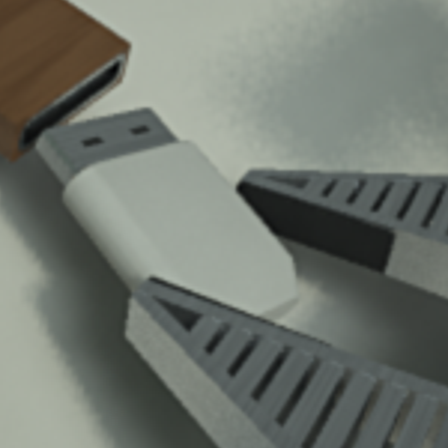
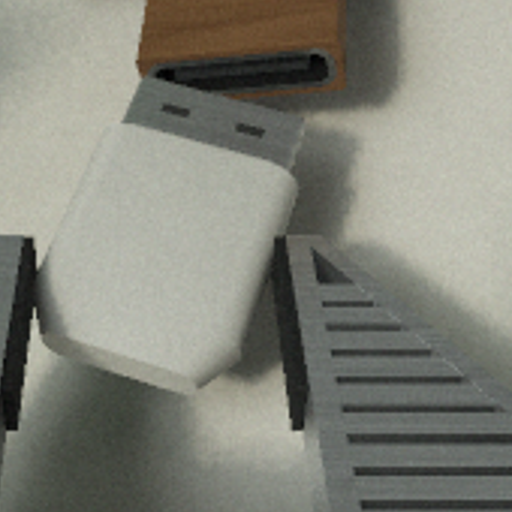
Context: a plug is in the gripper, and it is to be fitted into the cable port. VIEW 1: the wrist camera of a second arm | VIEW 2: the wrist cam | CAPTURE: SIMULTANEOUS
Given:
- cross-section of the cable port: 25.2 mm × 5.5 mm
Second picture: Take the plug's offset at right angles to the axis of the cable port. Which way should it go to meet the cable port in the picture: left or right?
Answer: Right
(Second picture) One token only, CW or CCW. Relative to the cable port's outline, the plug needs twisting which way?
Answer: CCW
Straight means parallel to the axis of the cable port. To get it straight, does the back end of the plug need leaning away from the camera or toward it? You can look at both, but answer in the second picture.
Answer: Toward the camera
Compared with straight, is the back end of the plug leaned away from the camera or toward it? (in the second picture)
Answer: Away from the camera
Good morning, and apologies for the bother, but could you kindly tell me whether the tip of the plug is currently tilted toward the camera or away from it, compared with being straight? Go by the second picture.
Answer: Toward
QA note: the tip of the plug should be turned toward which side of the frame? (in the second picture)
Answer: Left
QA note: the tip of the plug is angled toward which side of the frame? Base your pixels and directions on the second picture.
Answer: Right
